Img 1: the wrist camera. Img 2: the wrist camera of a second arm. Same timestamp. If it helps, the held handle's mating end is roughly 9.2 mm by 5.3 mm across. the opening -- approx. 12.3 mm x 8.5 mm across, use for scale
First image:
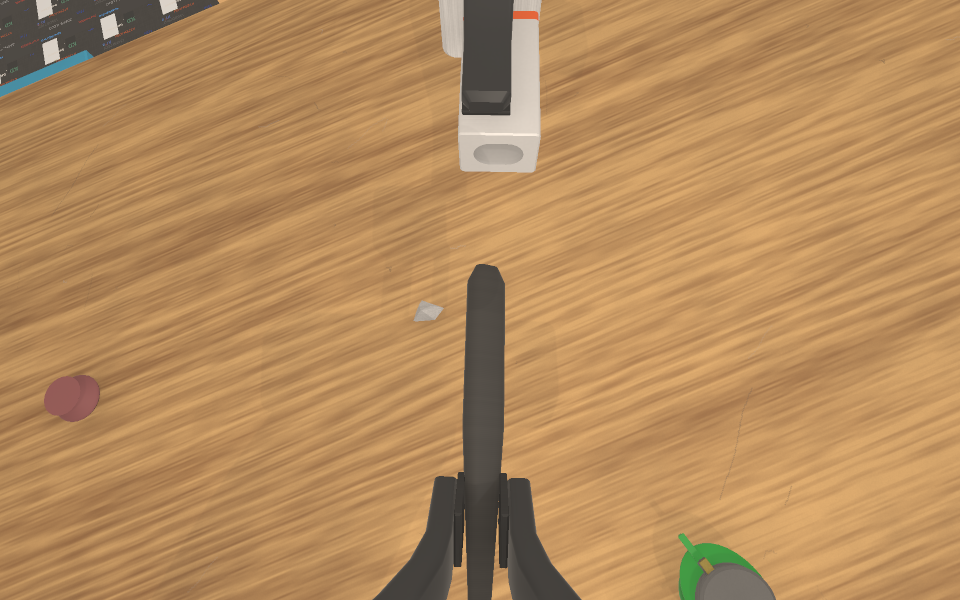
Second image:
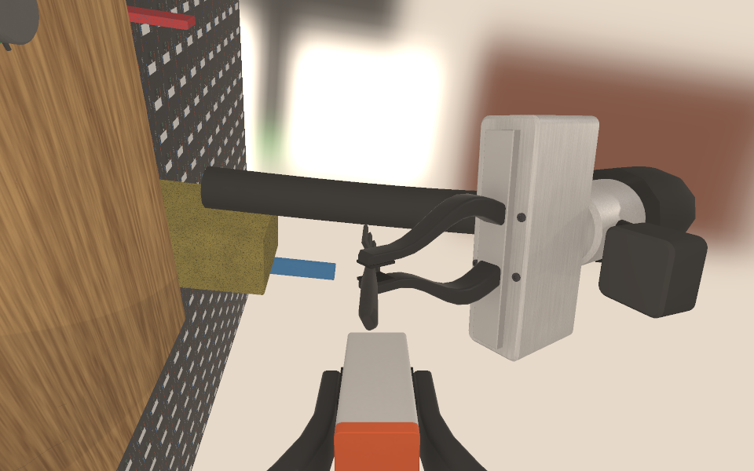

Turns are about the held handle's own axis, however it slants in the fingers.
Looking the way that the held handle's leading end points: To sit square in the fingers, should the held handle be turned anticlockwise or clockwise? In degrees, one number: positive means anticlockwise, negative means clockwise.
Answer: 25
